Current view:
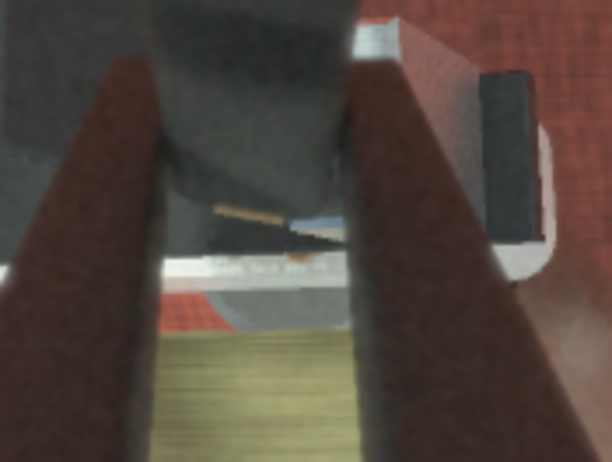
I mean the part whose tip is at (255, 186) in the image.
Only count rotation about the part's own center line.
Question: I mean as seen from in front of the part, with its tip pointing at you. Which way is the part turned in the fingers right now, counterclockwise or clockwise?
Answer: counterclockwise
